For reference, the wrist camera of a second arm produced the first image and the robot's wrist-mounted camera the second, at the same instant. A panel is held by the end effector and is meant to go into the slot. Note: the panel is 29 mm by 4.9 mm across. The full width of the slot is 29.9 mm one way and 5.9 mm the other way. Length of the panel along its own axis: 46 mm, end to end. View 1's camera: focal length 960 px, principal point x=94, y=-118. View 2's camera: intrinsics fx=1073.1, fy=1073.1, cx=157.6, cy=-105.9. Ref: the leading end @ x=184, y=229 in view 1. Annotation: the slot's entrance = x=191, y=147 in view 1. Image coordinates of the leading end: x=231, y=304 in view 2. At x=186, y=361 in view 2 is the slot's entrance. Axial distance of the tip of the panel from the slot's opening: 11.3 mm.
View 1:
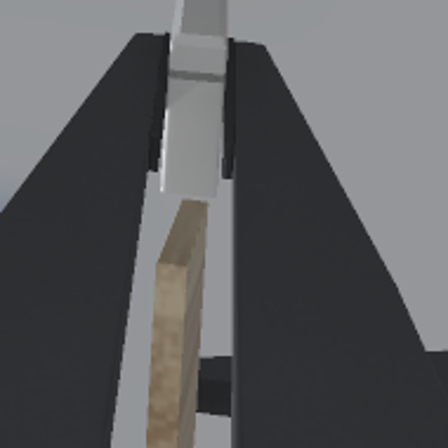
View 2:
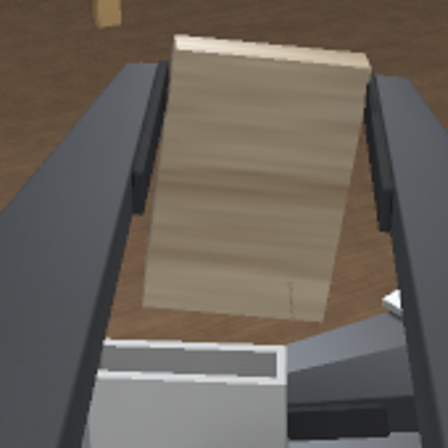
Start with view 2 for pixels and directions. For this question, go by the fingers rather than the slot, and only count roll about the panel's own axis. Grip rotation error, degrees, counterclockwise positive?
+6°
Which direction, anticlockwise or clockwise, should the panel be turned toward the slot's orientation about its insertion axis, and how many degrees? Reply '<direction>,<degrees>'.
clockwise,6
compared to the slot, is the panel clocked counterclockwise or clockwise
counterclockwise
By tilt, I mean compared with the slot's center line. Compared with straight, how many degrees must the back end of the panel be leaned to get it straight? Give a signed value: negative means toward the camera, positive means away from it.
+2°
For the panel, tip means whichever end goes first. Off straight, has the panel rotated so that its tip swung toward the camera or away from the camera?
Away from the camera
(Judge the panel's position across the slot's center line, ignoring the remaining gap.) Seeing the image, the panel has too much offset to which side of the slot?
The right
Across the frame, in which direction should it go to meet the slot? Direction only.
left
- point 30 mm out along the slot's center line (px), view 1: x=181, y=299
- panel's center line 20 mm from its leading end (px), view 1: x=177, y=343
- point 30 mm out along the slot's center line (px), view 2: x=177, y=205
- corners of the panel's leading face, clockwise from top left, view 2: x=143, y=286, x=318, y=302, x=322, y=323, x=142, y=307
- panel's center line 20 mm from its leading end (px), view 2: x=248, y=200
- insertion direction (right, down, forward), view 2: [0.05, 0.95, 0.30]
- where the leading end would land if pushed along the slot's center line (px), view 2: x=233, y=361
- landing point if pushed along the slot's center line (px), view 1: x=188, y=168
